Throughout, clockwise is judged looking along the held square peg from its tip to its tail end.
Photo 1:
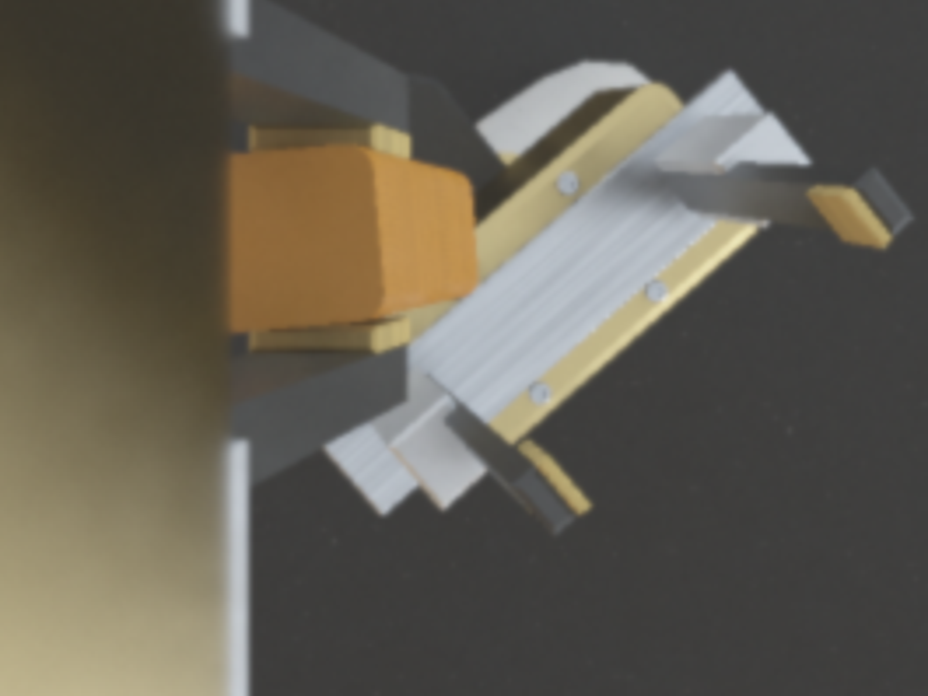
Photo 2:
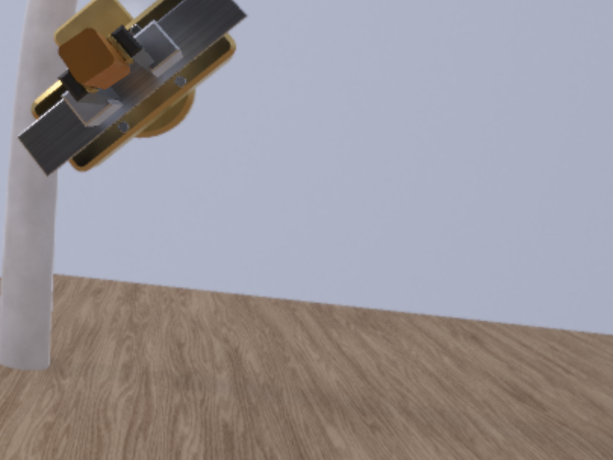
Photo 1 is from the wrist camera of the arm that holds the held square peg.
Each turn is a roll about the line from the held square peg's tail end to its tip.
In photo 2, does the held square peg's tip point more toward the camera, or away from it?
toward
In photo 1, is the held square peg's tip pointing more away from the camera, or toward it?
away
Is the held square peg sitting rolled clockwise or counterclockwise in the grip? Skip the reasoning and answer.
clockwise
